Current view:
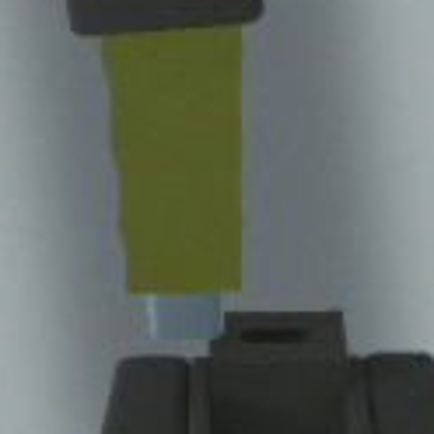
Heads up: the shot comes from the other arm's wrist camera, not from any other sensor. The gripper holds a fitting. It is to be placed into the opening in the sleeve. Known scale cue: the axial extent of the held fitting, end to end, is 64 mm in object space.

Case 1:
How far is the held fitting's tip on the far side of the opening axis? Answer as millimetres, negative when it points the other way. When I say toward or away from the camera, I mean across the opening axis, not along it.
-0.9

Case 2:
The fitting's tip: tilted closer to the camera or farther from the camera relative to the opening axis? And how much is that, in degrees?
Farther, 21°

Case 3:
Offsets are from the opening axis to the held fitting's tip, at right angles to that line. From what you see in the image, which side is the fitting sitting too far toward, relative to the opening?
The left

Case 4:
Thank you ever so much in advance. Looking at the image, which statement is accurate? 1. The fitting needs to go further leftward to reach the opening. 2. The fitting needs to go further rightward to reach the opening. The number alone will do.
2

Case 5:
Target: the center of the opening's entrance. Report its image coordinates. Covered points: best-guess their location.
(277, 335)

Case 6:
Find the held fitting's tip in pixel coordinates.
(187, 330)

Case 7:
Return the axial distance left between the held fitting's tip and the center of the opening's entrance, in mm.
1.6 mm

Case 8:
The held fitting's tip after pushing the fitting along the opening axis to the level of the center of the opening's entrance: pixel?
(187, 341)
